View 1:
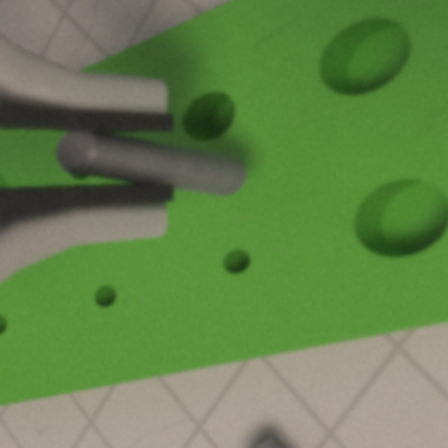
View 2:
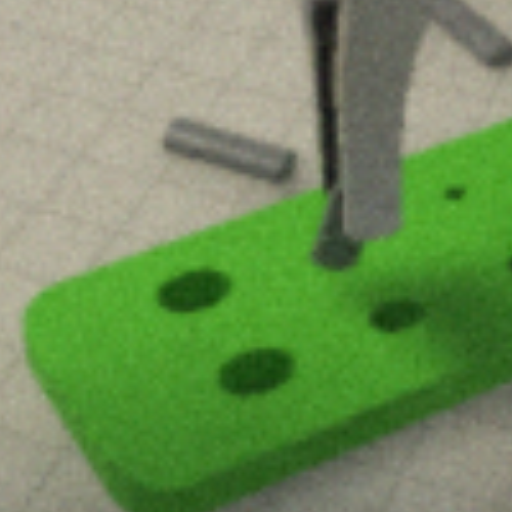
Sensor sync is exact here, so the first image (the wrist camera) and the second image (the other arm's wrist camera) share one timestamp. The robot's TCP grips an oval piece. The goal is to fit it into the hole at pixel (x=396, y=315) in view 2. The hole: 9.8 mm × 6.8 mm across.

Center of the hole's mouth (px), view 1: [208, 116]
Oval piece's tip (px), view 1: [227, 176]
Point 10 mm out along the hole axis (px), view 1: [163, 111]
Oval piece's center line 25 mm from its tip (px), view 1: [74, 150]
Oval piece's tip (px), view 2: [333, 260]
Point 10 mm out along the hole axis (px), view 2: [400, 270]
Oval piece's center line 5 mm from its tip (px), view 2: [340, 239]
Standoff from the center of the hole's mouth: 6 mm
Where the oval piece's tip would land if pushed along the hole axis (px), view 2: [332, 288]
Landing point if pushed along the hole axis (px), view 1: [254, 177]
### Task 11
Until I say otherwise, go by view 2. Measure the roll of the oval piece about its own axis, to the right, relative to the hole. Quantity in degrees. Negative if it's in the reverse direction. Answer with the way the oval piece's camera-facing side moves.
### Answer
-15.5
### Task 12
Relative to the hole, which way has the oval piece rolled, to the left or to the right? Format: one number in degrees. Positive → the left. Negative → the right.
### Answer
15.5
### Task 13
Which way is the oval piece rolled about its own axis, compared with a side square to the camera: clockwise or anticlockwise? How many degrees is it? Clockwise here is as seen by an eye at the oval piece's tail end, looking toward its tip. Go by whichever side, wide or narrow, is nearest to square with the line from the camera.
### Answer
Hard to tell from this view: probably between 9.0° anticlockwise and 43.0° anticlockwise. I'd look again from closer, or from another side.
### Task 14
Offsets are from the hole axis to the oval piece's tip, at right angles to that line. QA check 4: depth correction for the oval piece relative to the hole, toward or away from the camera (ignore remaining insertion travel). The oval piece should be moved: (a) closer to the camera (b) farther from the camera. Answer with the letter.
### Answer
a
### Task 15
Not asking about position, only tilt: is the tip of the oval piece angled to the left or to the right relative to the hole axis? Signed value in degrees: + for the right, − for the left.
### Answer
-12.0
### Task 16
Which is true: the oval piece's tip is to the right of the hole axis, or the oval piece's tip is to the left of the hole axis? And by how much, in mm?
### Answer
Left, 11 mm
